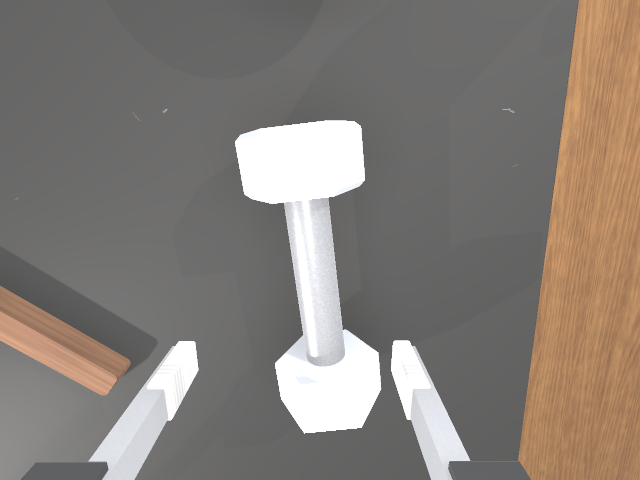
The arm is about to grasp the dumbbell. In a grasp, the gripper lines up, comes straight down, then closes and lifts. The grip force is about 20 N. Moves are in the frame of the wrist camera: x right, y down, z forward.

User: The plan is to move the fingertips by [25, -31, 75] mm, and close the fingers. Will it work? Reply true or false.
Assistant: true

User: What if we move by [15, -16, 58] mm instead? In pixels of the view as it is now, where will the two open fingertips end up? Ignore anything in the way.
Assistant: [260, 294] and [396, 294]

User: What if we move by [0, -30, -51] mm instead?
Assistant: [123, 311] and [434, 311]
